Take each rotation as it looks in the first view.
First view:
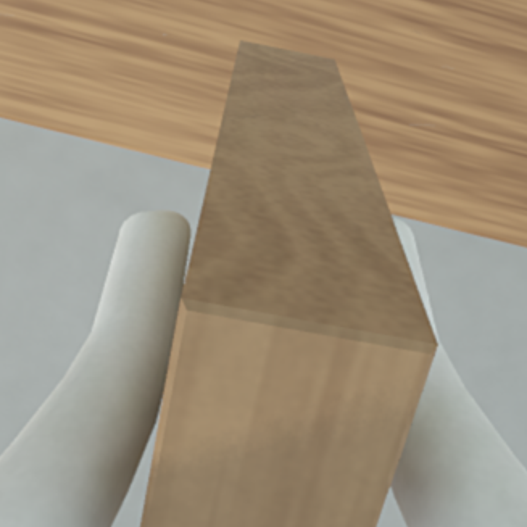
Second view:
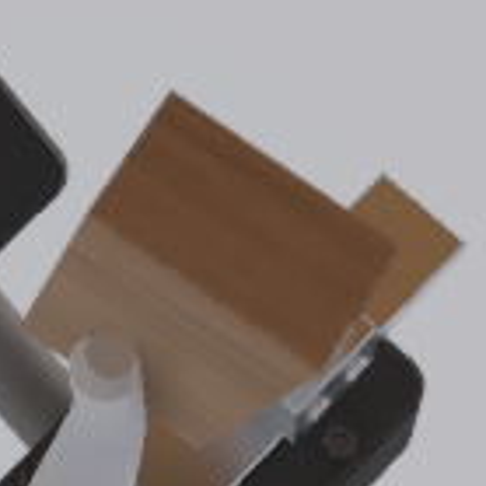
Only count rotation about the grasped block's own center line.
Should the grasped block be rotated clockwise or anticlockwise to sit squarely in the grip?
anticlockwise
